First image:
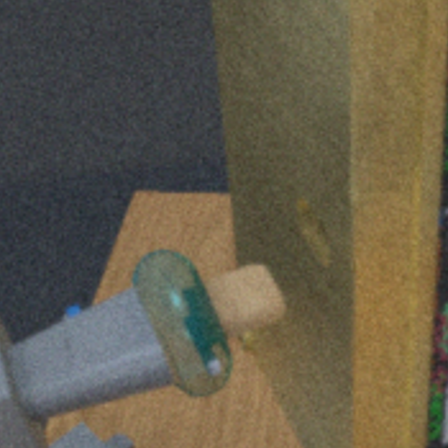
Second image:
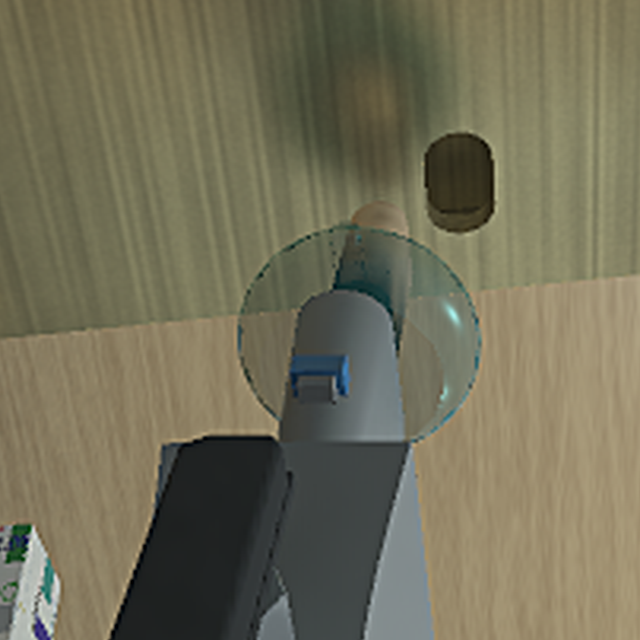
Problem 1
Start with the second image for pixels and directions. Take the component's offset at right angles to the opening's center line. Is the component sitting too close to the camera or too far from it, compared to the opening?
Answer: Too far
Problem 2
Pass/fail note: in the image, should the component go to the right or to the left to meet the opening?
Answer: To the right
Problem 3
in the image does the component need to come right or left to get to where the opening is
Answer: right
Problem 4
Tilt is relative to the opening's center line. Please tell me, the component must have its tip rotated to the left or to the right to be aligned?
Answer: To the left.
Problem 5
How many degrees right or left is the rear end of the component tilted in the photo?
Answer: 8.9° left.
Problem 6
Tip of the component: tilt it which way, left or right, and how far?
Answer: 8.9° to the left
